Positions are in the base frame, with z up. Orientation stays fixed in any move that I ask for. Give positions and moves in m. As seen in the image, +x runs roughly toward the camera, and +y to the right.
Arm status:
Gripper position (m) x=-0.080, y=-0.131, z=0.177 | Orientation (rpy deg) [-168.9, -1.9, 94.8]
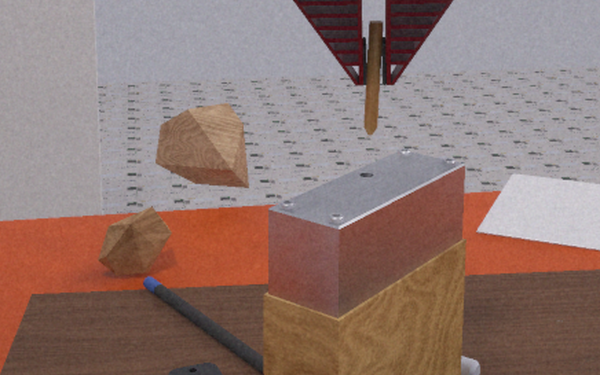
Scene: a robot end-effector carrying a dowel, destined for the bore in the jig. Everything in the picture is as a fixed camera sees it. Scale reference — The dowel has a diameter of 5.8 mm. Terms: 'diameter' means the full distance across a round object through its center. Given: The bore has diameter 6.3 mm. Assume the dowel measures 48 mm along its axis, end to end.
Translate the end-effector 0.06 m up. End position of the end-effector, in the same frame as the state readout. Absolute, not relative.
x=-0.080, y=-0.131, z=0.237
